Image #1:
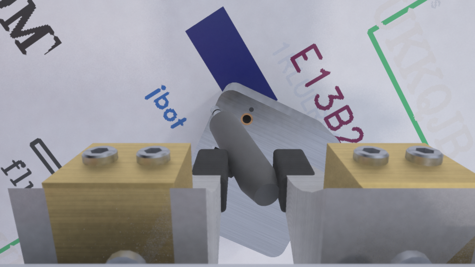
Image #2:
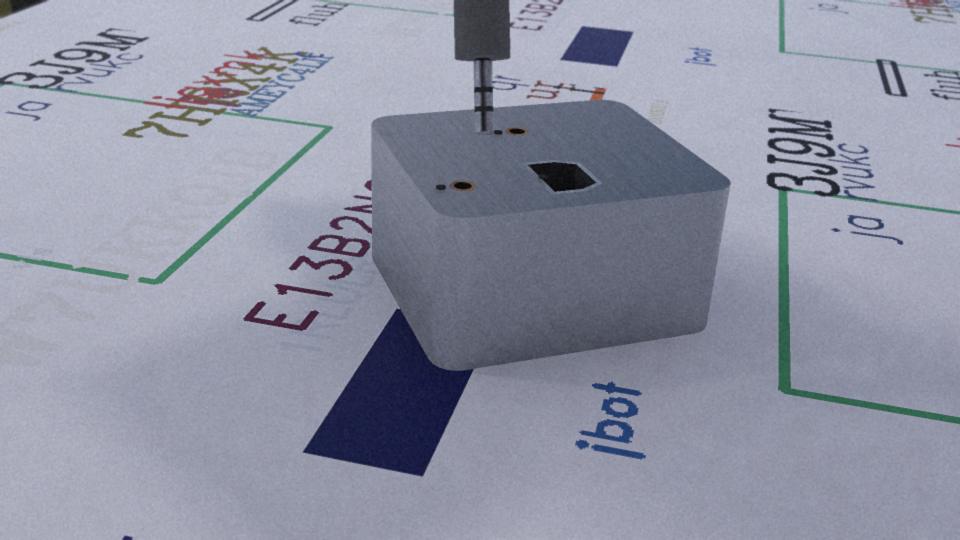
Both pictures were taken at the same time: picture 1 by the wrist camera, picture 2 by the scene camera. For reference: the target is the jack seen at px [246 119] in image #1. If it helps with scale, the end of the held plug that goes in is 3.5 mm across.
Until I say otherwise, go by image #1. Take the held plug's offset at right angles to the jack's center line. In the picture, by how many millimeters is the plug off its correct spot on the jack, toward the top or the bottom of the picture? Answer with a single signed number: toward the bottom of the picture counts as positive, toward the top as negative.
-7.1 mm

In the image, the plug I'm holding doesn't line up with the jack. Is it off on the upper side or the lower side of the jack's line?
upper

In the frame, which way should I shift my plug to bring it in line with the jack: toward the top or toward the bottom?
bottom

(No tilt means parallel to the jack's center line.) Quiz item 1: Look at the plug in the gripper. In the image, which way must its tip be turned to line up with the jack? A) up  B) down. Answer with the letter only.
B

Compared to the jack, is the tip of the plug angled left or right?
Left.

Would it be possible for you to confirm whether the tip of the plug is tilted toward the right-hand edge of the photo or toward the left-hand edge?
It is tilted toward the left-hand edge.

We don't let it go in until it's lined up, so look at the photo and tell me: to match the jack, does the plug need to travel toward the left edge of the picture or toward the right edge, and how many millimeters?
Toward the right edge, 12.3 mm
